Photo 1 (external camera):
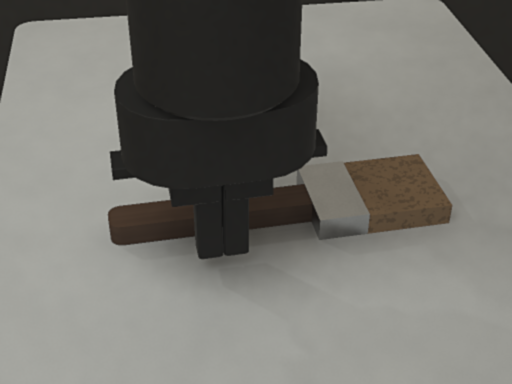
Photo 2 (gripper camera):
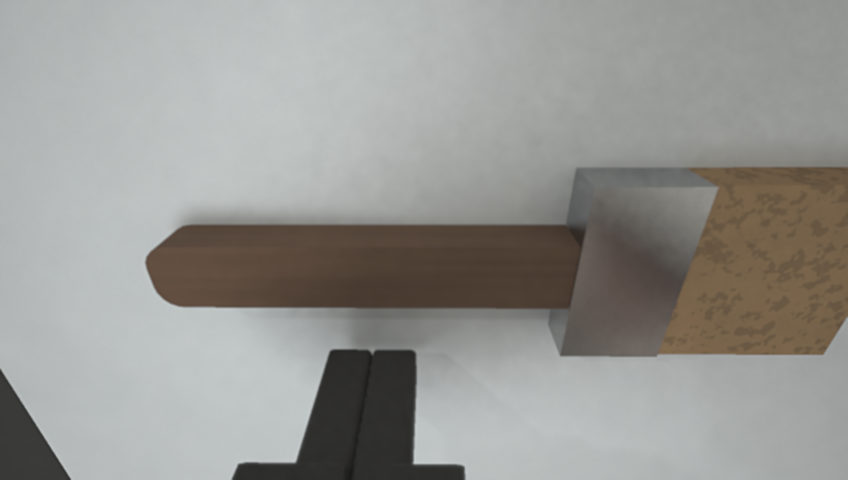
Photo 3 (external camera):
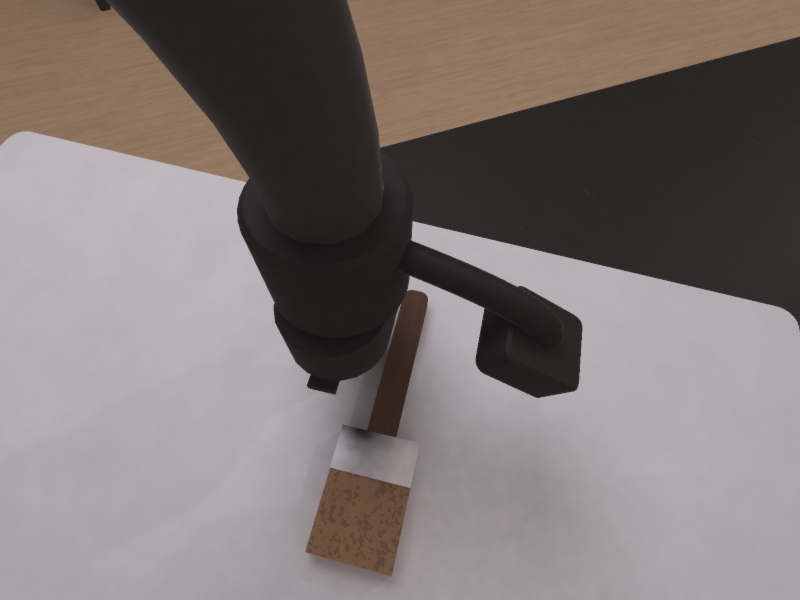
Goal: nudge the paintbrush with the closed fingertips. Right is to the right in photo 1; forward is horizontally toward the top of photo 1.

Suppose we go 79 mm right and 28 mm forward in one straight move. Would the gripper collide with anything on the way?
Yes
